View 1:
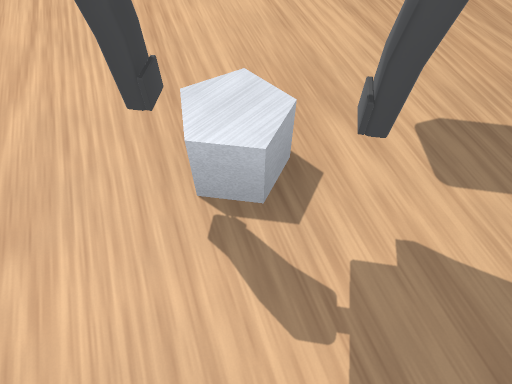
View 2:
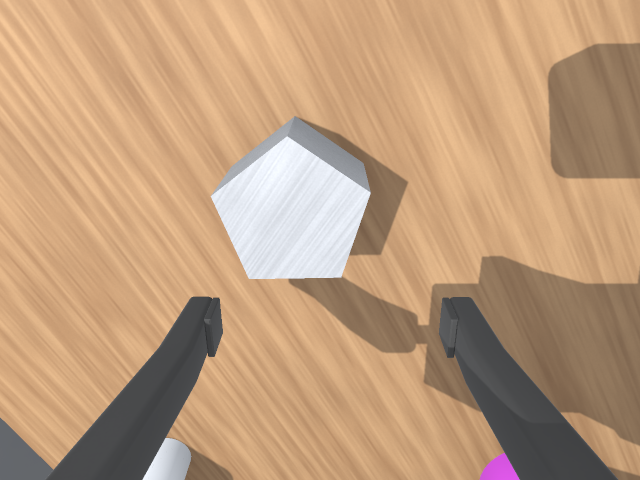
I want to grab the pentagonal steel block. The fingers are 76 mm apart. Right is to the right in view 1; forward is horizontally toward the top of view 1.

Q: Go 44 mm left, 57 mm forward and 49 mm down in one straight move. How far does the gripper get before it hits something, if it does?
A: About 43 mm
